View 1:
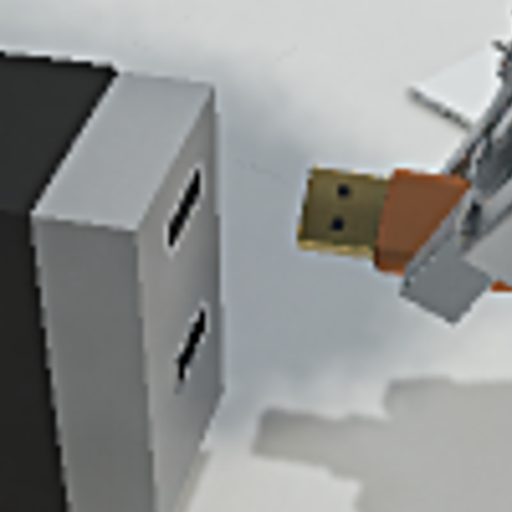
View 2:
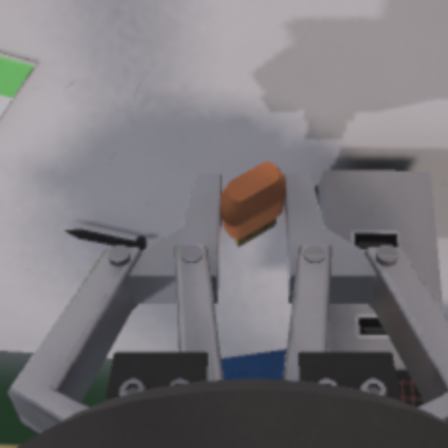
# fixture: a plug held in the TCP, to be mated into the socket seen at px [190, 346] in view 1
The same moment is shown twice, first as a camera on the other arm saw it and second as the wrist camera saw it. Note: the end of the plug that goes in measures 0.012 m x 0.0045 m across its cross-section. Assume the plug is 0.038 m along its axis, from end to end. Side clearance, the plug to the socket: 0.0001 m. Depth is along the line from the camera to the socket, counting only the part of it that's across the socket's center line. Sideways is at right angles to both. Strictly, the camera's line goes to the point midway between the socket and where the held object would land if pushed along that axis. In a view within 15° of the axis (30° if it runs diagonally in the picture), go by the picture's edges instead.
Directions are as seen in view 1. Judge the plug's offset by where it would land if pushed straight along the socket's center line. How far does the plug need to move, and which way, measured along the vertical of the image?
22.2 mm toward the bottom

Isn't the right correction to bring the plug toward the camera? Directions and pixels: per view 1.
Yes

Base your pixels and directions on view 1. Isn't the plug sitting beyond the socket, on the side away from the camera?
Yes
